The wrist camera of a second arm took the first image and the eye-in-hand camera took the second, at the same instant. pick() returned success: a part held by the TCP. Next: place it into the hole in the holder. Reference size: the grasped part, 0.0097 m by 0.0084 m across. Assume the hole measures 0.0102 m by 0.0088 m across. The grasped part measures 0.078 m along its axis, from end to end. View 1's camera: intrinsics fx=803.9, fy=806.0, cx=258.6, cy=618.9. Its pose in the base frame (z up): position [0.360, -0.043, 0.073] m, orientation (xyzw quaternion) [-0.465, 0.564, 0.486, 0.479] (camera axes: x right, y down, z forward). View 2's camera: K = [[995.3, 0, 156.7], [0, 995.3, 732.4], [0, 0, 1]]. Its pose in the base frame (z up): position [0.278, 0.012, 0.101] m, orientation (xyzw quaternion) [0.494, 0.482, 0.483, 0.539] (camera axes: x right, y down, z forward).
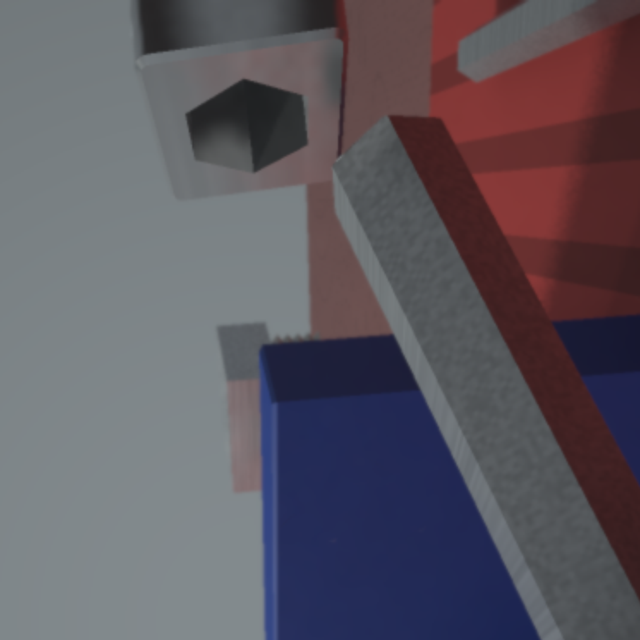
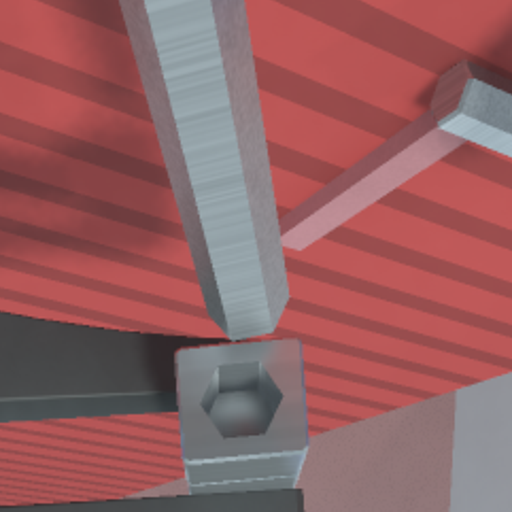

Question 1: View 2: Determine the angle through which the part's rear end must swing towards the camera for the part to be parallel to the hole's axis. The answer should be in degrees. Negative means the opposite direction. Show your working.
If it were straight, the part would be seen about 20° from end-on
It's seen about 36° from end-on
Its rear end leans 36 - 20 = 16° further from the camera, so its leading end points nearer to the camera
Answer: 16

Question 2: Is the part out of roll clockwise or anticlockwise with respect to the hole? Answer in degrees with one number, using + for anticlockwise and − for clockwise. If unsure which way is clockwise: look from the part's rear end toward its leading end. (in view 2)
3

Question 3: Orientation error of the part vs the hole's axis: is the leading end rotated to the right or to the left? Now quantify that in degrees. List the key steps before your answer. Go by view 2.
Leading end at (249, 308)
30 mm back along its center line: (204, 101)
If it were straight, that would be at (257, 181)
The difference has a component of 58.0 px to the left
At about 11.28 px/mm, that's 58.0 / 11.28 = 5.1 mm
Its rear end leans asin(5.1 / 30) = 10° that way, so its leading end points to the right
Answer: 10 degrees right

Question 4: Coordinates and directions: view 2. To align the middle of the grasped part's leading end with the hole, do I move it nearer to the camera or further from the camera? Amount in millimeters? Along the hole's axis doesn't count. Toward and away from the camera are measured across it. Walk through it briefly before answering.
View 2: leading end at (249, 308), hole at (241, 399)
View 1: leading end at (382, 160), hole at (249, 129)
Let g be the gap along the axis, d the offset away from view 2's camera, and s the offset to the right in view 2
s ≈ 0.3 mm
In view 2 it looks 10.2 mm out along the axis: 0.27 g + 0.96 d = 10.2
In view 1 it looks 3.1 mm out along the axis: 0.81 g + 0.08 d + 0.59 s = 3.1
Solving: g = 2.6 mm, d = 9.9 mm
Answer: 9.9 mm nearer
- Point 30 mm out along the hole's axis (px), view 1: (291, 528)
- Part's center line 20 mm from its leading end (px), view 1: (496, 384)
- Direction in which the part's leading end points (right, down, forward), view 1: [-0.36, -0.90, 0.23]
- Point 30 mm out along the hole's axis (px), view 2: (246, 307)
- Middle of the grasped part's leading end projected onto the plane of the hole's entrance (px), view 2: (248, 317)
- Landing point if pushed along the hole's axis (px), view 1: (378, 126)

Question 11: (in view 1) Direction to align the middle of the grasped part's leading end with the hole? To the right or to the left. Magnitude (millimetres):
9.5 mm left

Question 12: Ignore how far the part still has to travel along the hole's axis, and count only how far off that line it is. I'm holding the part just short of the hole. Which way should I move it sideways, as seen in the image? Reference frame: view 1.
Left.
